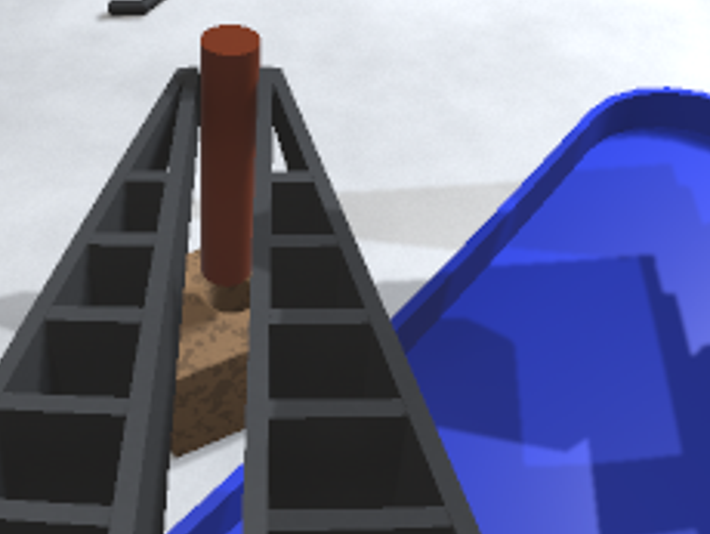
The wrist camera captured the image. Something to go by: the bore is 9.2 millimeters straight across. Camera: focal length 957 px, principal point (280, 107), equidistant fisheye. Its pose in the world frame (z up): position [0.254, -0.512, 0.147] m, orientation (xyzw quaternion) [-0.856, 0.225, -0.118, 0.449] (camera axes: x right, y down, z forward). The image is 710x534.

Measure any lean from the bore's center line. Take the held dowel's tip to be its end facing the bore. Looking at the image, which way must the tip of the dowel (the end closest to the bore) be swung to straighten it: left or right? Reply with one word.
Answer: right

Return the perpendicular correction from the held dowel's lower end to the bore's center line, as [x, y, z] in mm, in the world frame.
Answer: [1.2, 0.8, 0.0]

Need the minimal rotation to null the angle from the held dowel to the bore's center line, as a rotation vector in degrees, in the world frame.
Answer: [-1, -2, 0]

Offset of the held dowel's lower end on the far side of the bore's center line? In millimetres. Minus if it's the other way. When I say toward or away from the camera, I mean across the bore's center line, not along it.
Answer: -1.3

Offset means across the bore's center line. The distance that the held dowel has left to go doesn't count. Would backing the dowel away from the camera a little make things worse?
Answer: No

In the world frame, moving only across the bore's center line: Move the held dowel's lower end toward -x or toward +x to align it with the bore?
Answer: +x

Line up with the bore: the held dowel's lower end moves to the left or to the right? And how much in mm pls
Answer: Right, 0.8 mm
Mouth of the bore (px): (231, 291)
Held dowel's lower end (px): (226, 268)
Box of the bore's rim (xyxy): [206, 273, 256, 309]
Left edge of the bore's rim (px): (206, 292)
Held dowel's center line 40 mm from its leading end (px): (229, 75)
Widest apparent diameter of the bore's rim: 51 px
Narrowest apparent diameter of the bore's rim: 36 px
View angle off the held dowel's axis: 45.7 degrees
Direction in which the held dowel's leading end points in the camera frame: [-0.05, 0.82, 0.57]

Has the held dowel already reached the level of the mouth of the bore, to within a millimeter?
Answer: No
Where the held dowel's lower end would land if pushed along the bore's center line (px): (227, 296)
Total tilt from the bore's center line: 2.7 degrees
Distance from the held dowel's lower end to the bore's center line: 1.5 mm
